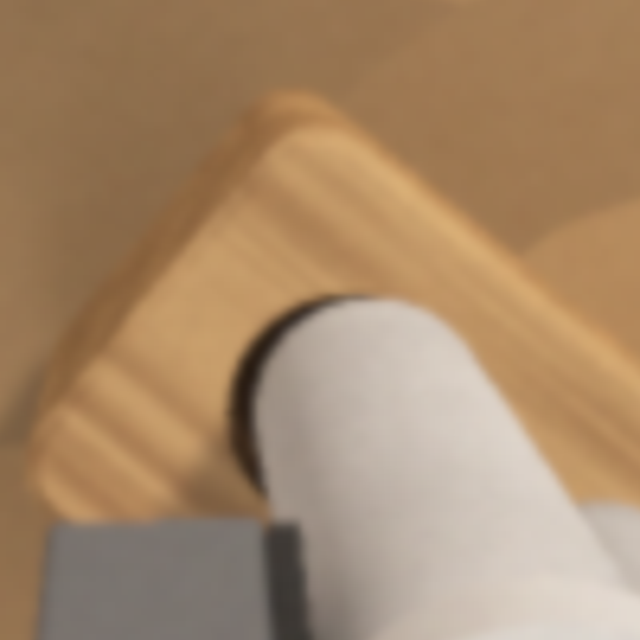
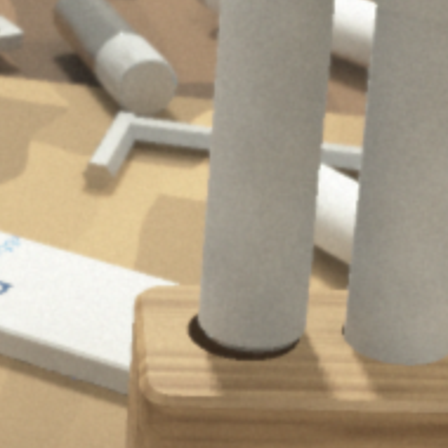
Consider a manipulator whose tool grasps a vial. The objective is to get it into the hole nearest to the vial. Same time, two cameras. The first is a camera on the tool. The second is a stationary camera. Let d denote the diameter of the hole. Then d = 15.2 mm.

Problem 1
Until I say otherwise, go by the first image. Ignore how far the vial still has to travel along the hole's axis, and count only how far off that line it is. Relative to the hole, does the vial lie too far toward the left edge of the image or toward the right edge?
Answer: It lies too far toward the right edge.

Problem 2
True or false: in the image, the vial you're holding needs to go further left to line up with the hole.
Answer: True

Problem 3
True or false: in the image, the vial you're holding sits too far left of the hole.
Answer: False
